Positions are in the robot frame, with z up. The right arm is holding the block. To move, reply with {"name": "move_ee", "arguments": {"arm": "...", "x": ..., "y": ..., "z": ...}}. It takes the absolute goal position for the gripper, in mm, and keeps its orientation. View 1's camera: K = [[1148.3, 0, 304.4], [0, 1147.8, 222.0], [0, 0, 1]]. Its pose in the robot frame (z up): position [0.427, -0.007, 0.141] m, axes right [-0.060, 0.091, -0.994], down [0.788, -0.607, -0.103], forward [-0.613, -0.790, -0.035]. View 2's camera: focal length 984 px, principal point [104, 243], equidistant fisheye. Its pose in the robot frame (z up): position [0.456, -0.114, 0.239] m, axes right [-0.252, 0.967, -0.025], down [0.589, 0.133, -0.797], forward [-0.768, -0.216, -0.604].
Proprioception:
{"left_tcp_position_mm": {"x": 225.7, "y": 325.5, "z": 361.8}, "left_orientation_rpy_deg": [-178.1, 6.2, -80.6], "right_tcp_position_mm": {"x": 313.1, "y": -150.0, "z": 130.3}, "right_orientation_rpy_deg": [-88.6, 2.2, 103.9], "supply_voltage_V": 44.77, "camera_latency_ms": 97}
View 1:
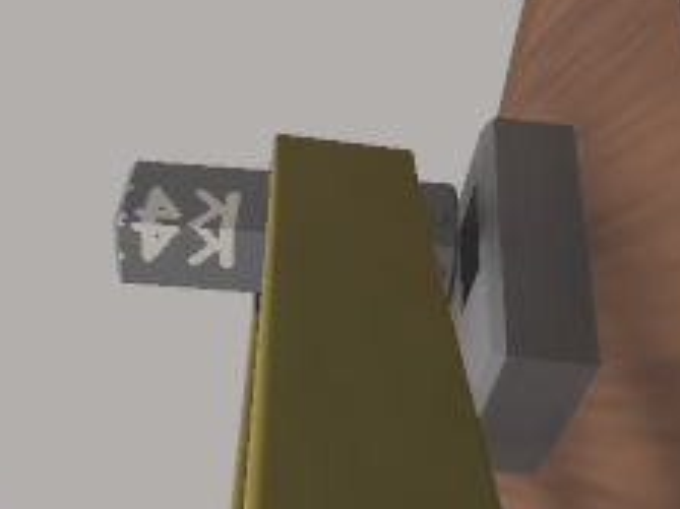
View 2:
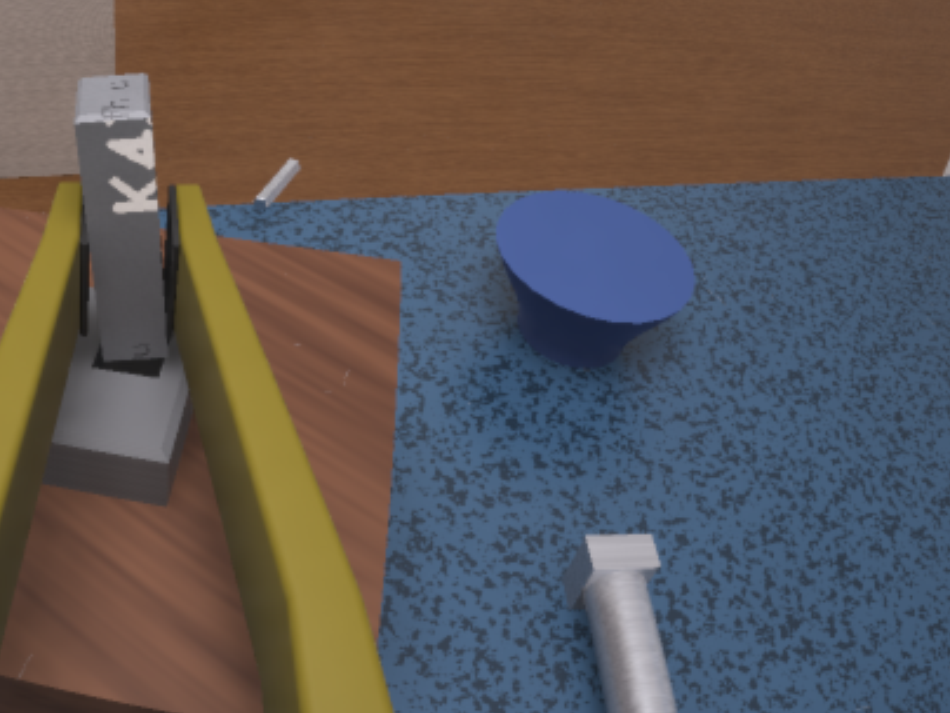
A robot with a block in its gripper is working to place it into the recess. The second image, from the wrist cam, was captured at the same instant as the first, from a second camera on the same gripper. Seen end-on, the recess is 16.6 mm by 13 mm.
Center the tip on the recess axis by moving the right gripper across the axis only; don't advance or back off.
{"name": "move_ee", "arguments": {"arm": "right", "x": 313.0, "y": -150.2, "z": 130.3}}

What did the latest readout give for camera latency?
97 ms

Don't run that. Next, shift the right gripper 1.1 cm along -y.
{"name": "move_ee", "arguments": {"arm": "right", "x": 313.1, "y": -161.0, "z": 130.3}}
